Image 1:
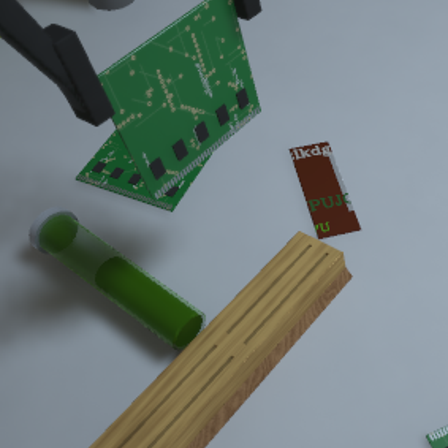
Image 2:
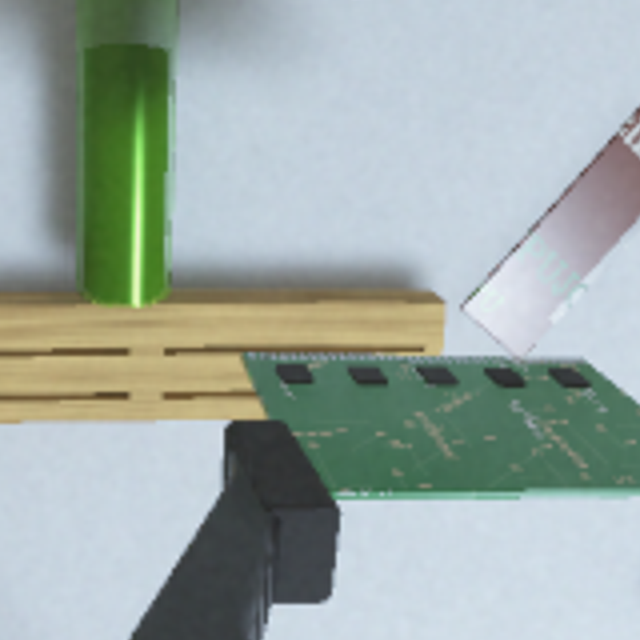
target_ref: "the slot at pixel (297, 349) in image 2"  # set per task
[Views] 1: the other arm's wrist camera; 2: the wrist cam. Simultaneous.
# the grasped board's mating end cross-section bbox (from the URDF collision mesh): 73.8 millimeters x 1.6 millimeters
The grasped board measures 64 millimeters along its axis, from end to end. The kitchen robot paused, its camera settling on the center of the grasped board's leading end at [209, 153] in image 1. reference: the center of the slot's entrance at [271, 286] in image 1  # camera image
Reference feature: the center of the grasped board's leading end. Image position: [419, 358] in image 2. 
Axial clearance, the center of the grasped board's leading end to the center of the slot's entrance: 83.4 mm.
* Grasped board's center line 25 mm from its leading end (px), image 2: [458, 402]
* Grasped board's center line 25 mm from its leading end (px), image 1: [194, 111]

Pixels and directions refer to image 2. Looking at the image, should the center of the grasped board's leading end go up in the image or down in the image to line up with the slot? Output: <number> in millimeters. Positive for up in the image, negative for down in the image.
-22.4

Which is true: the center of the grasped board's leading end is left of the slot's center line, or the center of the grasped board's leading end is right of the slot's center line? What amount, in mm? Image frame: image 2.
Right, 6.4 mm

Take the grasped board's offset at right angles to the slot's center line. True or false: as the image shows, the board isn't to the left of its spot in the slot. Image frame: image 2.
True
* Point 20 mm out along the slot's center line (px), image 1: [263, 264]
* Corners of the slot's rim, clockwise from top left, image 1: [308, 245], [311, 246], [230, 332], [227, 331]
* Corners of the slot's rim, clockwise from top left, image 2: [167, 347], [421, 345], [421, 352], [167, 355]
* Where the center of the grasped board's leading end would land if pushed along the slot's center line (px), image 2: [325, 270]
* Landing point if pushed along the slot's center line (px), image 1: [250, 263]
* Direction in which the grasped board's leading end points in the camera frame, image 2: [0.03, -0.35, 0.94]

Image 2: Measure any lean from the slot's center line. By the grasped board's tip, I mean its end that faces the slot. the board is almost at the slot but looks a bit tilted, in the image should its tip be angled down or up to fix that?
its tip should be angled down.

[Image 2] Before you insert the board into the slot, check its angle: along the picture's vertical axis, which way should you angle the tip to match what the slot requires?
Down

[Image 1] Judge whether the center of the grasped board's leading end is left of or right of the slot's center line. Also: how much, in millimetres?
Left, 6.7 mm

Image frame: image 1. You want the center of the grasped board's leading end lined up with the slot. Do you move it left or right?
Right
